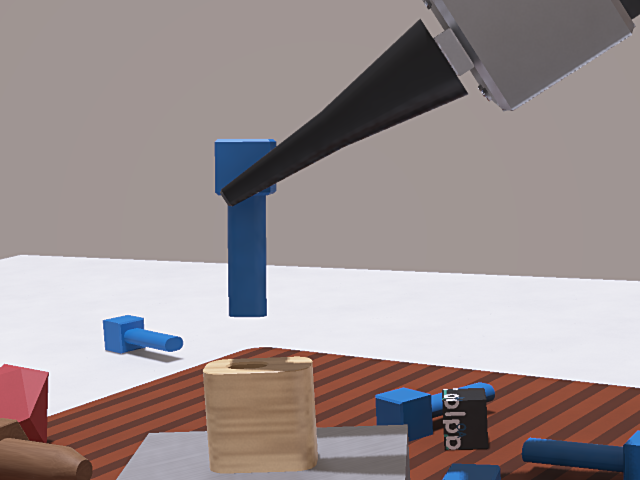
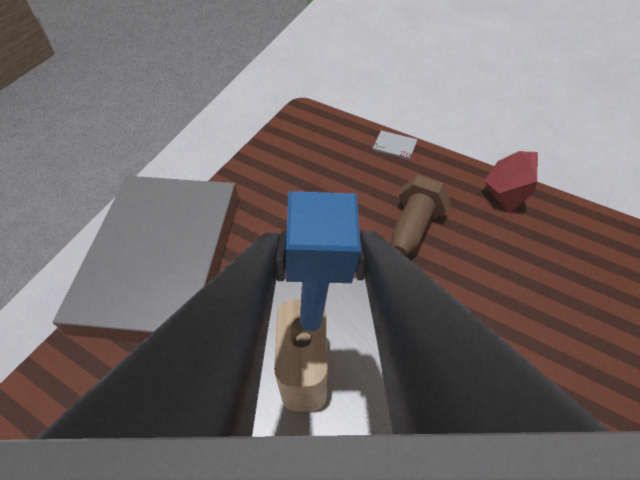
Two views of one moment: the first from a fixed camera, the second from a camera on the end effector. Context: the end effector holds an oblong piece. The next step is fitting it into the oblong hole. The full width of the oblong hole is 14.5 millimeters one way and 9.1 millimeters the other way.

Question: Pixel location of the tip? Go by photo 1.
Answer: (247, 315)
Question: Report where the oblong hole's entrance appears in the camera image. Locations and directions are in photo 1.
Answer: (247, 365)
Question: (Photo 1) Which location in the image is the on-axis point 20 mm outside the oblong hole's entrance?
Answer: (243, 311)
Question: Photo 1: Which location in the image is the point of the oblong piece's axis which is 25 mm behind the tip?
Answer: (247, 248)
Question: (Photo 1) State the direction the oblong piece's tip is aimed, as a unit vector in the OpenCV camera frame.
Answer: [0.01, 1.00, 0.07]
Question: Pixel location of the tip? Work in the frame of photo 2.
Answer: (311, 314)
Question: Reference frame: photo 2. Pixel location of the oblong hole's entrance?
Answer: (301, 331)
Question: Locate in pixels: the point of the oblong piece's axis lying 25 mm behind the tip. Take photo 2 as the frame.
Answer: (314, 285)
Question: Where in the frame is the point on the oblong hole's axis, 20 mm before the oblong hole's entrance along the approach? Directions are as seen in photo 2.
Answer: (299, 310)
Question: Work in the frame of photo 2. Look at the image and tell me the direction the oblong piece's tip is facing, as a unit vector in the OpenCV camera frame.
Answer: [-0.07, 0.55, 0.83]
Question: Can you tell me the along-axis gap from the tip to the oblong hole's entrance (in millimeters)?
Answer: 18
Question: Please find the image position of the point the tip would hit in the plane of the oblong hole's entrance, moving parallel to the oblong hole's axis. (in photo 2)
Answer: (312, 332)
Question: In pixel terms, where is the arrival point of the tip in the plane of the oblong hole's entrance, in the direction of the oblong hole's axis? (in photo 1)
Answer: (250, 362)
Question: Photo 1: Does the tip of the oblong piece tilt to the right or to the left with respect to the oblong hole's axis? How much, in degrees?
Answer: 3.2 degrees left
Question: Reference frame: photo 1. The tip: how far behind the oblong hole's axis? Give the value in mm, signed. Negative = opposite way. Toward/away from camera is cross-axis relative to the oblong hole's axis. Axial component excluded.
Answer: +5
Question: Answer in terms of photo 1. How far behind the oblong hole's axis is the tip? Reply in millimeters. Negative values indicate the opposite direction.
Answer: +5
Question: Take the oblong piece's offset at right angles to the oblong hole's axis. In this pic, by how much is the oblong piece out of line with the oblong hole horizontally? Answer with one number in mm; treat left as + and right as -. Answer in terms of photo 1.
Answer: -1 mm
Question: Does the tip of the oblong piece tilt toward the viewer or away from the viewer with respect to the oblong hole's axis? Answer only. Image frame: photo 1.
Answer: Toward
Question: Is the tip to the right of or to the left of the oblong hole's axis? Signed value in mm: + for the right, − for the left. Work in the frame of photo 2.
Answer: +5
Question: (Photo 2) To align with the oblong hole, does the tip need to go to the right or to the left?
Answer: Left
